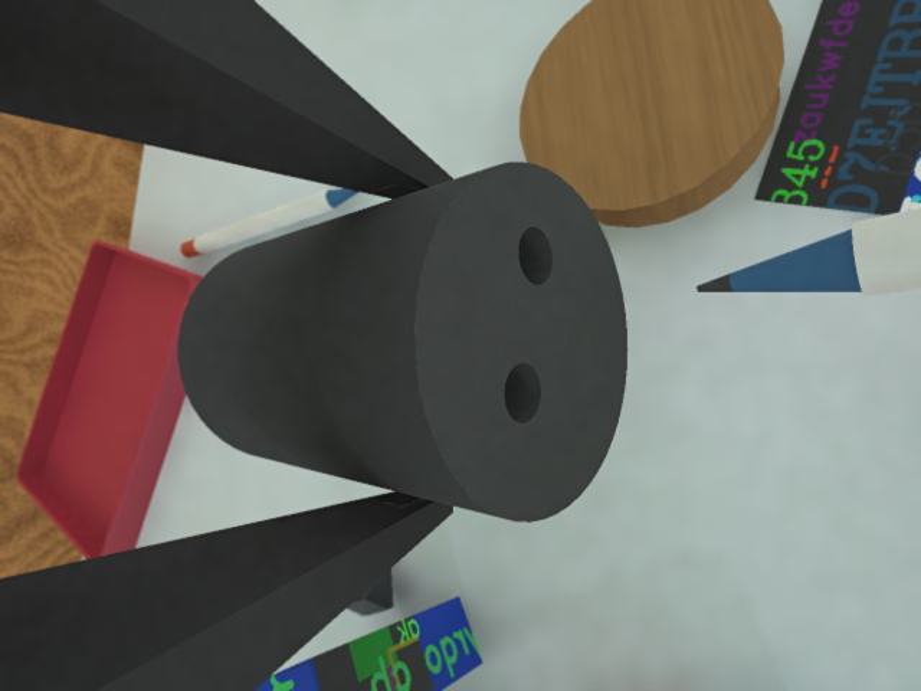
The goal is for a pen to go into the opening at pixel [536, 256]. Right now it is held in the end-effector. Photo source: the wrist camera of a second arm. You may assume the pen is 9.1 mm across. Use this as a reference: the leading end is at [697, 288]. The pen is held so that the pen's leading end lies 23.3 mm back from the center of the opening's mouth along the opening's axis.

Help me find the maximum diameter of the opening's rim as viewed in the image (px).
59 px
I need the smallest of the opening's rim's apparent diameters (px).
33 px
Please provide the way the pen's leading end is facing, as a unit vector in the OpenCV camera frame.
[-0.73, 0.11, 0.67]
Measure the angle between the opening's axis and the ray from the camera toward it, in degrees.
55 degrees
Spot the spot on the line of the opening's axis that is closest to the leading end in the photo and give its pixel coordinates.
[678, 232]
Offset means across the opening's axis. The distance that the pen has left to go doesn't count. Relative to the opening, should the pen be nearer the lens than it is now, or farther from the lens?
Nearer
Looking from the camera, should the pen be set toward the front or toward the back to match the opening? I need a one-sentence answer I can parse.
It should be set toward the front.
